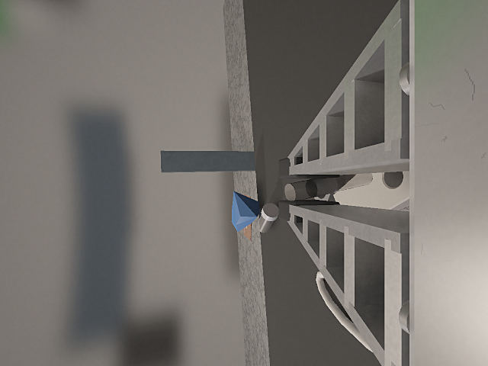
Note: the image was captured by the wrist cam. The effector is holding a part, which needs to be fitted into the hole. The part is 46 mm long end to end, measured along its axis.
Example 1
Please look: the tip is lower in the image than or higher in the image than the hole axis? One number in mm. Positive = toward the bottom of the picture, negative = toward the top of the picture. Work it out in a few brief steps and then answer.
Tip at (366,176), hole at (392,176)
Gap along the axis ≈ 13.3 mm
Pushed straight in, it lands at (387,176)
Its miss has a component of 0.7 px toward the top of the picture
Scale that way ≈ 1.92 px/mm
Offset = 0.7 / 1.92 = 0.4 mm
=> -0.4
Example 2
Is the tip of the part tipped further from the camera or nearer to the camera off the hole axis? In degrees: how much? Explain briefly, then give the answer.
If it were straight, the part would be seen about 47° from end-on
It's seen about 41° from end-on
Its tail end leans 47 - 41 = 6° nearer to the camera, so its tip points further from the camera
=> further, 6°
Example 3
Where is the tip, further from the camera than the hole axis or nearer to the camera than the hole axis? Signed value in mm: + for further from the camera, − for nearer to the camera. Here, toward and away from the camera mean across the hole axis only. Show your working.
Tip at (366,176), hole at (392,176)
Gap along the axis ≈ 13.3 mm
Pushed straight in, it lands at (387,176)
Its miss has a component of 5.0 px further from the camera
Scale that way ≈ 1.65 px/mm
Offset = 5.0 / 1.65 = 3.0 mm
=> 3.0
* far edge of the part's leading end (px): (360,177)
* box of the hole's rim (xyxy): [382, 165, 402, 187]
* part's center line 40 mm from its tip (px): (301,190)
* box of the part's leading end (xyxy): [360, 169, 372, 184]
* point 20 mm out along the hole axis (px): (359,177)
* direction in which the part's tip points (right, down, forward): [0.91, -0.17, 0.37]
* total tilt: 10°
